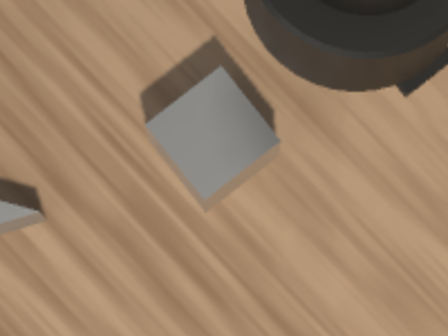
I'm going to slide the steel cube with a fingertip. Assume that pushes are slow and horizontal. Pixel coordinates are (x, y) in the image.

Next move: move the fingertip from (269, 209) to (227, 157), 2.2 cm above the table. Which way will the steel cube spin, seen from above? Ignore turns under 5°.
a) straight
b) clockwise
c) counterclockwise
a

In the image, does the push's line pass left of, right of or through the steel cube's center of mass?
Through it

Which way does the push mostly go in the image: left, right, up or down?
up
